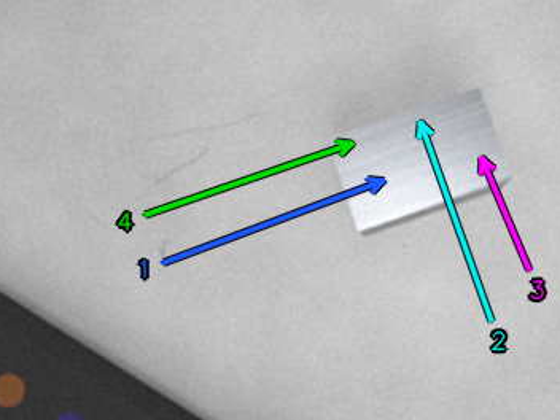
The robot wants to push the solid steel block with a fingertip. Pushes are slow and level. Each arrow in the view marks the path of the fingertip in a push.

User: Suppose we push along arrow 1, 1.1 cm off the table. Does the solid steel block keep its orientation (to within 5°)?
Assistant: Yes.
